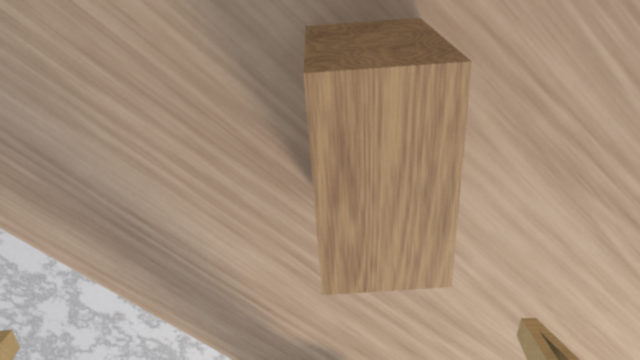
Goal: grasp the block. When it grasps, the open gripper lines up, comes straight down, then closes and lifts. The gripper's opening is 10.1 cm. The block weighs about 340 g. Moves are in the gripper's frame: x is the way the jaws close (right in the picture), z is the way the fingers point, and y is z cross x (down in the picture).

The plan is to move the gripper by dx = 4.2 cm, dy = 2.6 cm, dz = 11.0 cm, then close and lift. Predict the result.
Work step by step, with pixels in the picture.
Open fingertips: [272, 182] and [505, 177]
Their height above the table: 7.8 cm
Way in: clear.
The fingers overlap it by 1.1 cm from their tips.
Width at the pads: 6.0 cm
Once gripped, the pads press on it head-on.
Weight: about 340 g
Center of mass: [374, 148], 0.2 cm horizontally from the middle of where it's gripped
The pads can hold that.
Answer: It's held firmly, and lifts cleanly.
